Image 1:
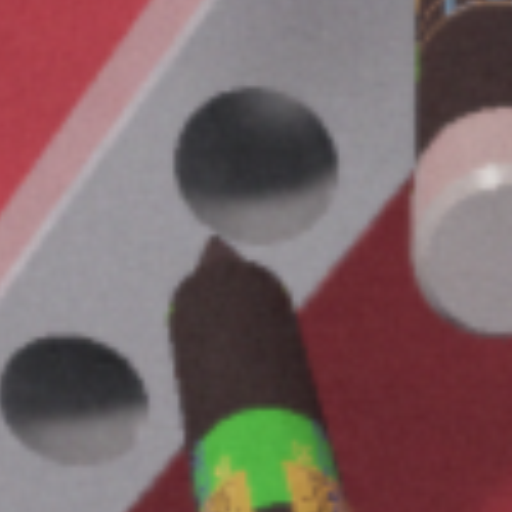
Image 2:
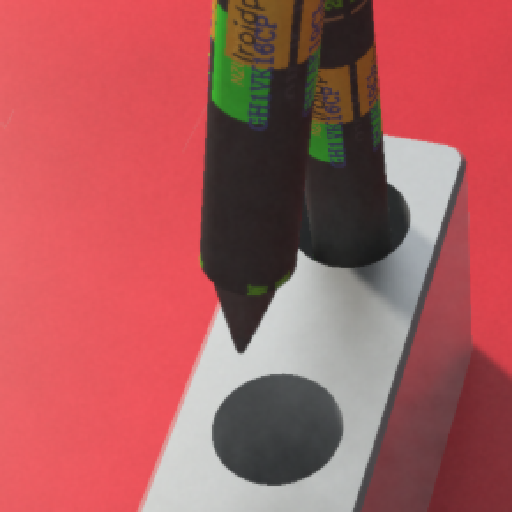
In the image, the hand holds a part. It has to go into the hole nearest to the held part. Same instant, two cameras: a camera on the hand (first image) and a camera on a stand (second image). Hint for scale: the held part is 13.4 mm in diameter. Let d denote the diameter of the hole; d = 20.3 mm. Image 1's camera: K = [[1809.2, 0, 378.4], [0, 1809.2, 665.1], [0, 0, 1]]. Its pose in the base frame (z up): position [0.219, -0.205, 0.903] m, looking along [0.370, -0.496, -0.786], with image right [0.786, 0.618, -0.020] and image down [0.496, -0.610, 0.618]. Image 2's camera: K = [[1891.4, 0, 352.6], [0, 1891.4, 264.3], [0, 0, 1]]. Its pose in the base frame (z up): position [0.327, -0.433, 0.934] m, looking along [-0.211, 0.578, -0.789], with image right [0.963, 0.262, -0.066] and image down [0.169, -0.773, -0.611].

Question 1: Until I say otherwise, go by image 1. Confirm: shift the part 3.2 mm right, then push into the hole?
Not yet. Tilt the part's back end 9.9 degrees left and 3.1 degrees to the far side, pivoting on its leading end. Then make that move, and push it straight in.
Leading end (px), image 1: [214, 239]
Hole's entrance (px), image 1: [256, 168]
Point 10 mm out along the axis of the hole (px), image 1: [250, 202]
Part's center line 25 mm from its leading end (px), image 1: [236, 341]
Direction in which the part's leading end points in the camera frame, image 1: [-0.16, -0.60, 0.78]
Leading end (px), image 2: [240, 350]
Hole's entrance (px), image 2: [277, 428]
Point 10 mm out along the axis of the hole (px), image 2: [270, 392]
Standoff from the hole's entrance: 21.8 mm
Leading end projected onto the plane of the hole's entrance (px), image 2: [256, 432]
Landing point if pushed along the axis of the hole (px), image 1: [230, 162]
